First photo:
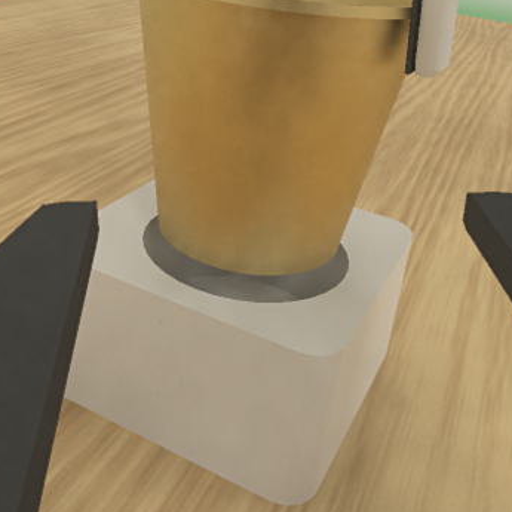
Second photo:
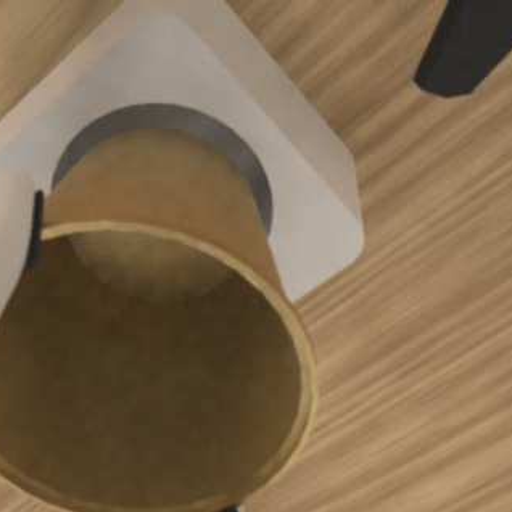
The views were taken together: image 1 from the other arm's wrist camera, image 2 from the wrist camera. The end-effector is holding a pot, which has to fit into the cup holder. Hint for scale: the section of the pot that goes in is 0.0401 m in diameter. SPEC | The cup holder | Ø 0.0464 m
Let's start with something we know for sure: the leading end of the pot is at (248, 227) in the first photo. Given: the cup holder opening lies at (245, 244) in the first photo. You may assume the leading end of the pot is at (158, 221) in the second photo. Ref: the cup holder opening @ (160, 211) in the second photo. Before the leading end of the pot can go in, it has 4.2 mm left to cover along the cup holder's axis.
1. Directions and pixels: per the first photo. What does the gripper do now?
It's lined up and straight, so guide it straight in.
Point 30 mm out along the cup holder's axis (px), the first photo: (263, 118)
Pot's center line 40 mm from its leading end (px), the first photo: (273, 53)
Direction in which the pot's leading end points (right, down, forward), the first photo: [-0.12, 0.94, 0.31]
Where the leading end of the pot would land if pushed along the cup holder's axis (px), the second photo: (160, 211)
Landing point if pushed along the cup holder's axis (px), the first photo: (245, 244)
